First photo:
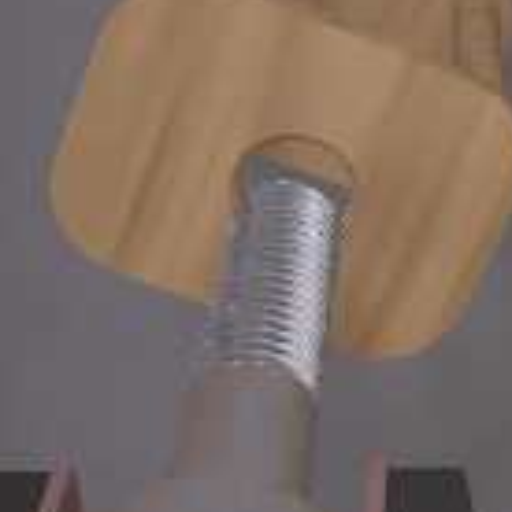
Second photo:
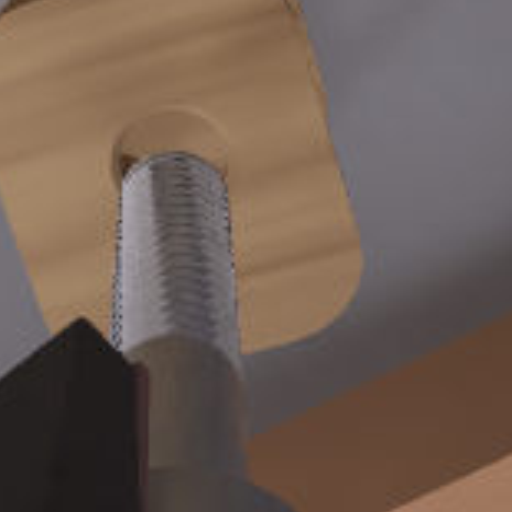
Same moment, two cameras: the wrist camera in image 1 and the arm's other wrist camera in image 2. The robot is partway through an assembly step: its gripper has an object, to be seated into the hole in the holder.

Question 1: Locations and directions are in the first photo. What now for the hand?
It's lined up and straight, so slide it straight in.
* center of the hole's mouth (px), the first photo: (294, 193)
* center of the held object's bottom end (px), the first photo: (287, 226)
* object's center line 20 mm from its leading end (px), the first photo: (264, 350)
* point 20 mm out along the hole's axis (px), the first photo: (274, 307)
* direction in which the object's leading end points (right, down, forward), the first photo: [0.01, -0.51, 0.86]
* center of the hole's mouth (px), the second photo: (174, 164)
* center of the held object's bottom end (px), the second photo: (174, 198)
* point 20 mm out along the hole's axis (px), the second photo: (173, 279)
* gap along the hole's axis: 6.4 mm
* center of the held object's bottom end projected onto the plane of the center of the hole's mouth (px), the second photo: (174, 165)
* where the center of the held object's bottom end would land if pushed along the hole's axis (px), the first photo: (293, 192)
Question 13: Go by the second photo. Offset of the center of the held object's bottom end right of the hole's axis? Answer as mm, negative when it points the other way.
0.0
